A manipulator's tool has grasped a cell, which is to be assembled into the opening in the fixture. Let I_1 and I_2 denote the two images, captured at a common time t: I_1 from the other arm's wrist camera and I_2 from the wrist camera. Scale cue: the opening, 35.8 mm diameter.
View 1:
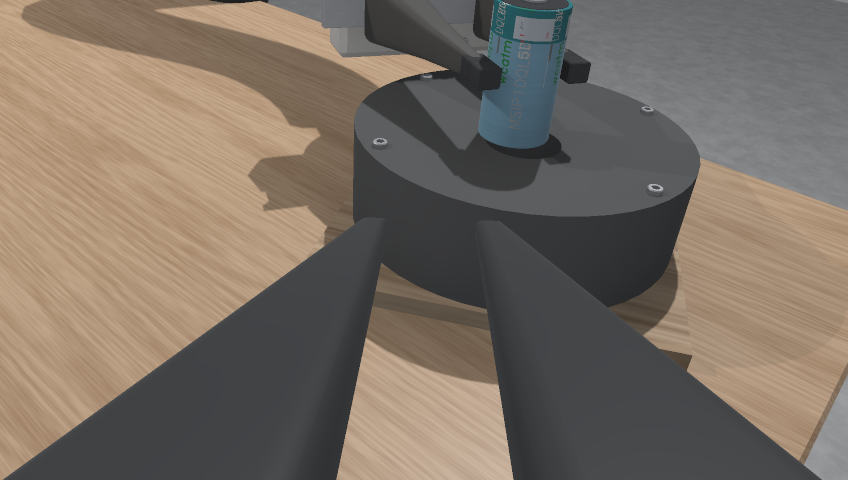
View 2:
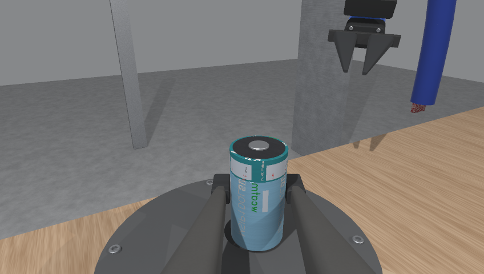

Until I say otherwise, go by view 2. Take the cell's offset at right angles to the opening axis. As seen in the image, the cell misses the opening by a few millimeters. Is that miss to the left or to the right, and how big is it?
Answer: To the right, 4 mm
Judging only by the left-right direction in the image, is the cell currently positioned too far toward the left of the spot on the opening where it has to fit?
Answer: No
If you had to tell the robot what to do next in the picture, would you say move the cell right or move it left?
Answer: I'd say move it left.
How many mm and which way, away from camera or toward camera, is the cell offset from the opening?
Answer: 5 mm toward the camera.
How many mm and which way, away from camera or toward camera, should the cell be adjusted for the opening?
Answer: 5 mm away from the camera.
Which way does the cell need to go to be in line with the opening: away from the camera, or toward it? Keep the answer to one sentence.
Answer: It needs to go away from the camera.
